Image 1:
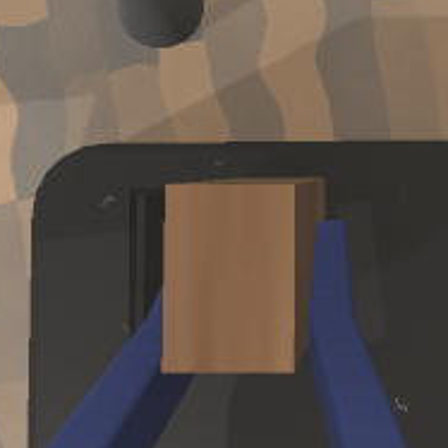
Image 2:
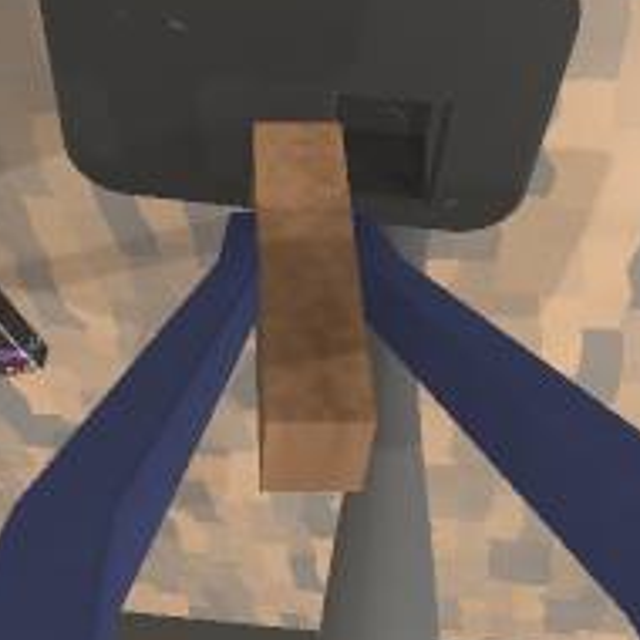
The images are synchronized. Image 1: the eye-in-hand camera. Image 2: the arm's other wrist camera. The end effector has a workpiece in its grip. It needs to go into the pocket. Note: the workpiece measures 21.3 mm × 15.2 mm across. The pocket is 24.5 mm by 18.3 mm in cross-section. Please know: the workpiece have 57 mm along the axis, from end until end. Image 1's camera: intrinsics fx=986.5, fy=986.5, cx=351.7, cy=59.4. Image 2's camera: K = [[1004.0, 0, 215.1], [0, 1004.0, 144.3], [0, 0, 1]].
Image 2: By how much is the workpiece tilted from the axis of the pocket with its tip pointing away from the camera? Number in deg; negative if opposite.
0
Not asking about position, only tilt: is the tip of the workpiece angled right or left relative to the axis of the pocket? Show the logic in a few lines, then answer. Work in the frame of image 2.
Tip at (293, 164)
50 mm back along its center line: (312, 413)
If it were straight, that would be at (259, 408)
The difference has a component of 53.1 px right
At about 6.78 px/mm, that's 53.1 / 6.78 = 7.8 mm
Its back end leans asin(7.8 / 50) = 9° that way, so its tip points left
So: left
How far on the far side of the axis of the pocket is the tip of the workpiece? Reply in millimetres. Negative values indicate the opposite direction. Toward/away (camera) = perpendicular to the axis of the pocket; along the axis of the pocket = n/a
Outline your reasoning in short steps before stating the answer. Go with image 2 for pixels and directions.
Tip at (293, 164), pocket at (382, 153)
Gap along the axis ≈ 1.4 mm
Pushed straight in, it lands at (294, 158)
Its miss has a component of 14.5 px farther from the camera
Scale that way ≈ 3.82 px/mm
Offset = 14.5 / 3.82 = 3.8 mm
So: 3.8
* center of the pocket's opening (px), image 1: (190, 265)
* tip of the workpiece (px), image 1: (281, 240)
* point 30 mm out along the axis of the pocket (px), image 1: (181, 287)
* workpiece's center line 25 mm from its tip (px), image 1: (263, 253)
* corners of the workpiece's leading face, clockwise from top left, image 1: (238, 178), (325, 178), (325, 303), (236, 303)
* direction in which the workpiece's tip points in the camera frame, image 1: [0.03, 0.11, 0.99]
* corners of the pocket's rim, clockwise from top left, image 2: (336, 98), (445, 109), (425, 203), (326, 192)
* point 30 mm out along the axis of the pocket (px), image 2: (374, 289)
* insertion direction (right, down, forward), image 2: [0.16, -0.71, 0.68]
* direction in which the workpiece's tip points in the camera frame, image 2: [0.00, -0.73, 0.69]
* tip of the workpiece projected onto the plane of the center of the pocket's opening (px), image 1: (280, 239)
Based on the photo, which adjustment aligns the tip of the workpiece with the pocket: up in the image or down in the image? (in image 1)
down
